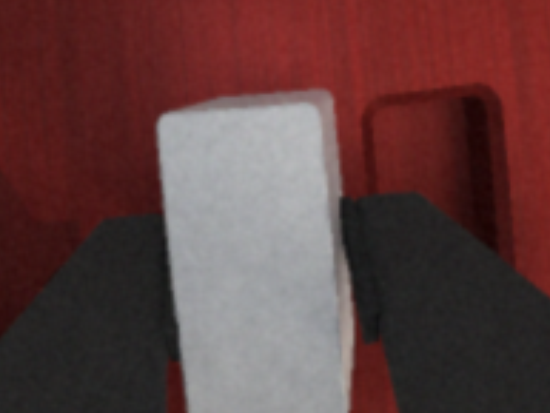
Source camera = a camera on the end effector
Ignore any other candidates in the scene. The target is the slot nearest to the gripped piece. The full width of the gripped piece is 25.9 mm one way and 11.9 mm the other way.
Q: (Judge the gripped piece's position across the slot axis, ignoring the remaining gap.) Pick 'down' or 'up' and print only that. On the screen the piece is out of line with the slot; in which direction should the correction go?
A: down
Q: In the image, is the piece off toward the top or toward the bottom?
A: Top
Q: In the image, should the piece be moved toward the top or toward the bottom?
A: Bottom
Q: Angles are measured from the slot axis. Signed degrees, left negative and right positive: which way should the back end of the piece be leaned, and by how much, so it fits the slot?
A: +8°
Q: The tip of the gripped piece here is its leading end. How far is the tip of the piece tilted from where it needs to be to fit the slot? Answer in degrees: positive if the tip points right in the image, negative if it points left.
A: +8°
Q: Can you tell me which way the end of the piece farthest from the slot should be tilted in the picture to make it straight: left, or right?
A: Right
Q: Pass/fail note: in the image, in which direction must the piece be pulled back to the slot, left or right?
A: Right
